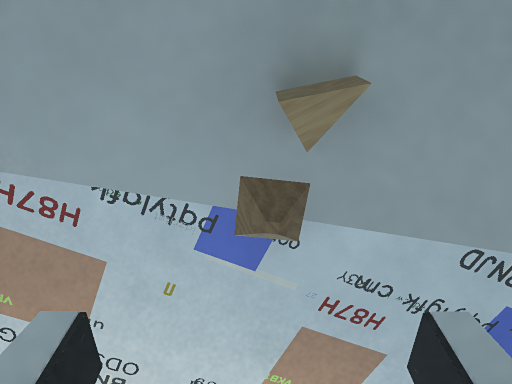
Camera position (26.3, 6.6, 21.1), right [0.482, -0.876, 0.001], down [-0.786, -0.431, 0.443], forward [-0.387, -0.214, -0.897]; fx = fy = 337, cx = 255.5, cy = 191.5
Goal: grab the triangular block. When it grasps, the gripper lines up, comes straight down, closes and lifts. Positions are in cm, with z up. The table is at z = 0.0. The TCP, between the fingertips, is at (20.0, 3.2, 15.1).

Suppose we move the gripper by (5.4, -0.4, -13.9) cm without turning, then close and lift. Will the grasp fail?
No.

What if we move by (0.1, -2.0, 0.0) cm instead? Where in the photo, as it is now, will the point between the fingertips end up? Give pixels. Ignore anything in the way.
(322, 364)

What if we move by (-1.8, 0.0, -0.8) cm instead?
(226, 353)
